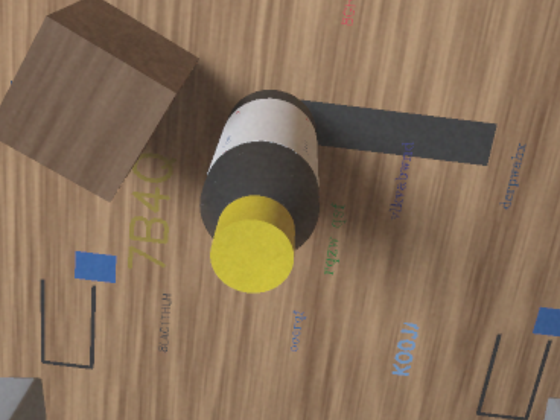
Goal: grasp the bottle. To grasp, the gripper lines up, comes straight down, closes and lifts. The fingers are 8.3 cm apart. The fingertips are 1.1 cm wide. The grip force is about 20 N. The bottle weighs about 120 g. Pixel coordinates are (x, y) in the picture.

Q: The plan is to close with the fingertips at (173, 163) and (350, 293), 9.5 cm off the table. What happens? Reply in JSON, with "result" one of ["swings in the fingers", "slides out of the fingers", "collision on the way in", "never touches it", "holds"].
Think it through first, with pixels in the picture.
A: Way in: clear.
The fingers overlap it by 2.2 cm from their tips.
Width at the pads: 3.1 cm
Once gripped, the pads press on it about 30° from head-on.
Weight: about 120 g
Center of mass: (264, 174), 0.0 cm horizontally from the middle of where it's gripped
The pads can hold that.
Answer: {"result": "holds"}
